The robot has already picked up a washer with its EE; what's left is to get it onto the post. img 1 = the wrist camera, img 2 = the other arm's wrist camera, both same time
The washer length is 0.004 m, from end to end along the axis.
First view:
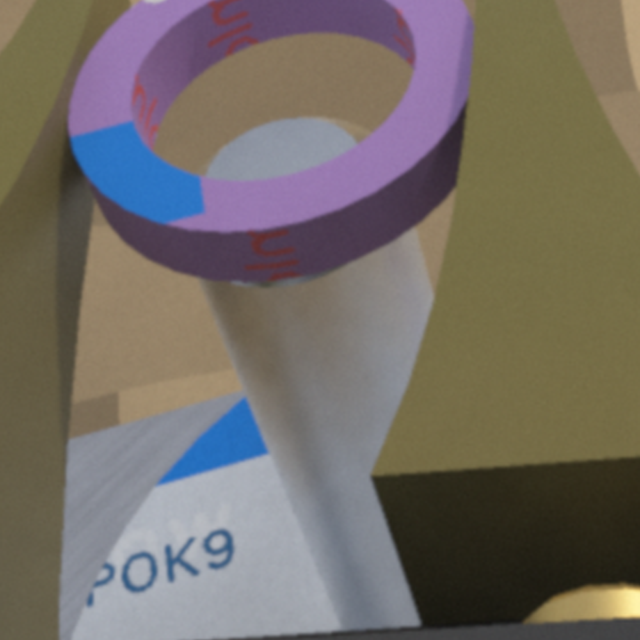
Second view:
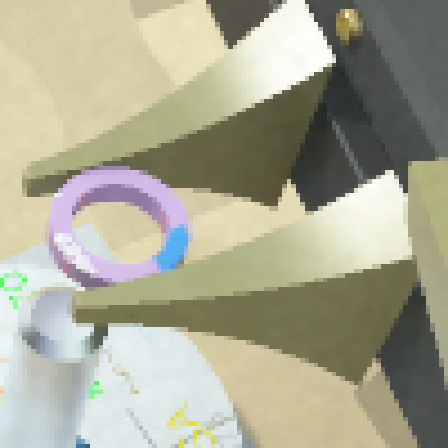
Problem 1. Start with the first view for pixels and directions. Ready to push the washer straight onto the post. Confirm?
No. Shift the washer 0.0013 m to the left and 0.0087 m away from the viewer. Then guide it straight on.
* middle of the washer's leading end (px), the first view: [291, 128]
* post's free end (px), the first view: [282, 176]
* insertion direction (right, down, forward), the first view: [0.12, 0.73, 0.68]
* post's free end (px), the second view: [64, 315]
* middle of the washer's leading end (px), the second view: [115, 239]
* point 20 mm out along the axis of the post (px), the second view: [81, 238]
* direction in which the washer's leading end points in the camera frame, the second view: [-0.11, 0.53, 0.84]
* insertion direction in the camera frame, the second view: [-0.10, 0.53, 0.84]
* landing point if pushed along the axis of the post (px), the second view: [104, 284]
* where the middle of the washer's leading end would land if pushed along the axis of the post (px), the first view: [337, 271]
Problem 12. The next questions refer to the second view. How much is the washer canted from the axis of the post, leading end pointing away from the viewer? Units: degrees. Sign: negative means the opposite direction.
0
